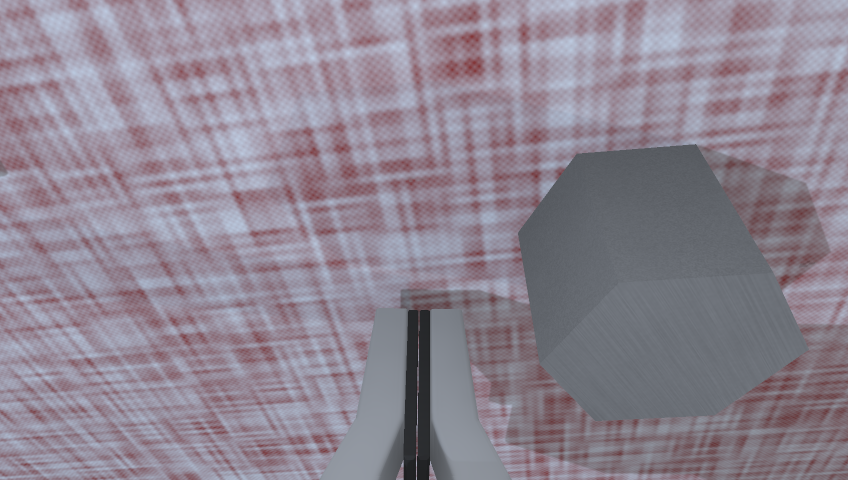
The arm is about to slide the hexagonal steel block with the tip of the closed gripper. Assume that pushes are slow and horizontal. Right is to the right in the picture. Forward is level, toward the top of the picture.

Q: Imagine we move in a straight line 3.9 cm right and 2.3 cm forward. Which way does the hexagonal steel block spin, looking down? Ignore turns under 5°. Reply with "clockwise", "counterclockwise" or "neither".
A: neither
